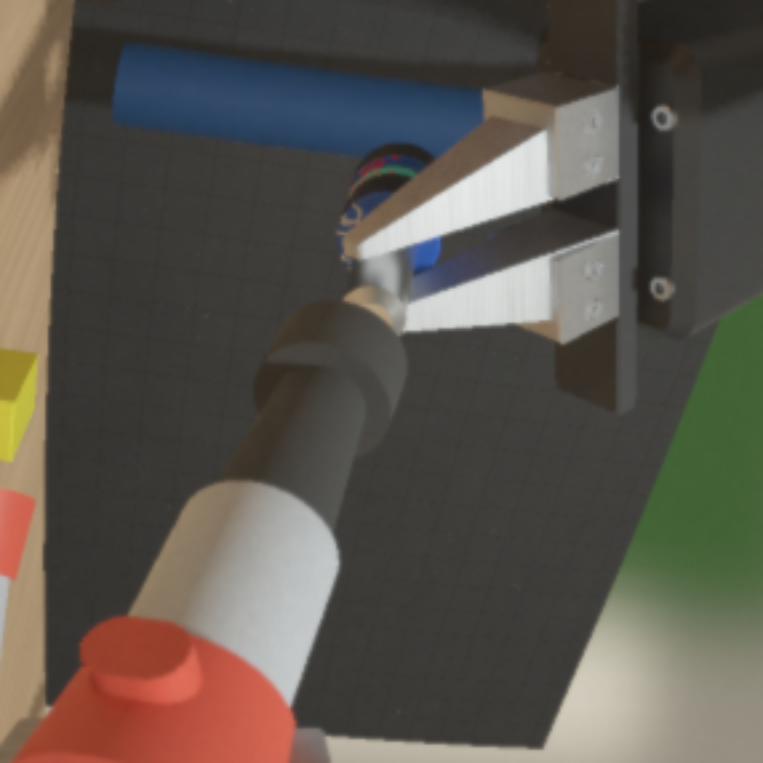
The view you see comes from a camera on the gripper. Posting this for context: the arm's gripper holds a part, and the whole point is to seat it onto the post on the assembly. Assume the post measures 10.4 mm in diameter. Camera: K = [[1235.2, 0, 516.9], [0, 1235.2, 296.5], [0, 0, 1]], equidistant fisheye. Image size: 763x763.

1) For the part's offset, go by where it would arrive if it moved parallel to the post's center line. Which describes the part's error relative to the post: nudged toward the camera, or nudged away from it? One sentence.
It's nudged toward the camera.

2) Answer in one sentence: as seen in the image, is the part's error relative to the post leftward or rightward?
Its error is leftward.

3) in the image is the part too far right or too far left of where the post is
too far left

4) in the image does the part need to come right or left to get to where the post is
right

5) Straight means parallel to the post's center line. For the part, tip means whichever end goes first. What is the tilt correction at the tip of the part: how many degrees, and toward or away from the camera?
6° away from the camera

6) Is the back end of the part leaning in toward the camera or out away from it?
away

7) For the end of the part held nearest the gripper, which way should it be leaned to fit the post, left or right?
right

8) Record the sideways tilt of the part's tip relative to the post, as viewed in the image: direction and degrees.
Right, 6°

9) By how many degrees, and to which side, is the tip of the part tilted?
6° to the right
